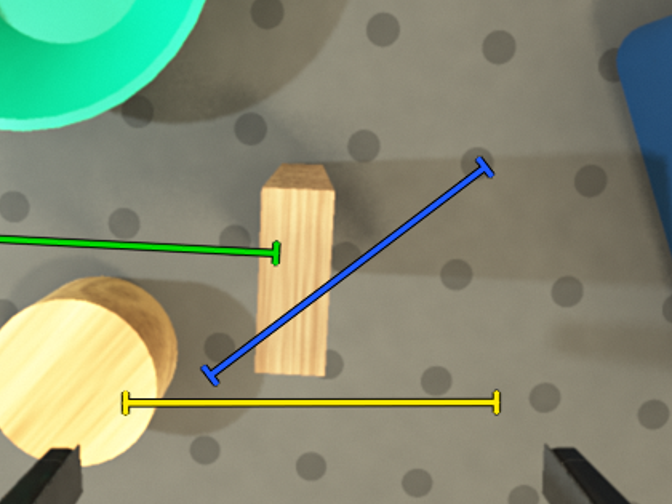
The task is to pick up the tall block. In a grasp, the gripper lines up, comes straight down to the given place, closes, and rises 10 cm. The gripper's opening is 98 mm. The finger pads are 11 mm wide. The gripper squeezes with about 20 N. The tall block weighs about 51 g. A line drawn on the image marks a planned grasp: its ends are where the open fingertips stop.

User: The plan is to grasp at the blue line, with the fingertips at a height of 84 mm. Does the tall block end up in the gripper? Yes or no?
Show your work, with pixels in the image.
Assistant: Open fingertips: (210, 375) and (485, 167)
Way in: clear.
The fingers overlap it by 39 mm from their tips.
Width at the pads: 26 mm
Once gripped, the pads press on it head-on.
Weight: about 51 g
Center of mass: (297, 241), 16 mm horizontally from the middle of where it's gripped
The pads can hold that.
Answer: Yes
